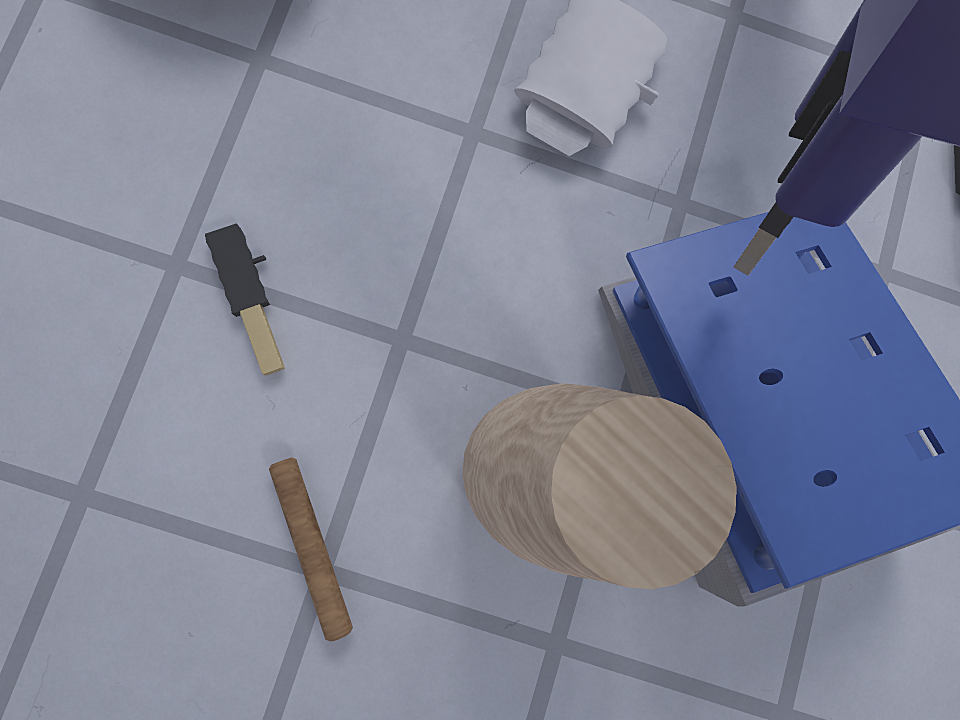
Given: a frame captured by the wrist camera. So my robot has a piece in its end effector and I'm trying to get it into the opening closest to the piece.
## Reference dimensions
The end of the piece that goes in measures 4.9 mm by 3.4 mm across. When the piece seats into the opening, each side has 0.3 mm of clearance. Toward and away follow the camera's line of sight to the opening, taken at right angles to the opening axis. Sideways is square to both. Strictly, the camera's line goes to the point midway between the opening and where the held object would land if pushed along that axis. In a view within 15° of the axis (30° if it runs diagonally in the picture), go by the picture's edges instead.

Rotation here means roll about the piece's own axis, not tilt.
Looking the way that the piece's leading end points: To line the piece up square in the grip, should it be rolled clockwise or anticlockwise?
anticlockwise
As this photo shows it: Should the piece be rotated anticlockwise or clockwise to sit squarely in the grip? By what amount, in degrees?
16 degrees anticlockwise
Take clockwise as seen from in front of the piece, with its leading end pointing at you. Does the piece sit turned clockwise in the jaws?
no
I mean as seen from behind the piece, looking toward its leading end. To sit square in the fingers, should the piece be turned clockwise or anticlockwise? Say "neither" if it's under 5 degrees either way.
anticlockwise
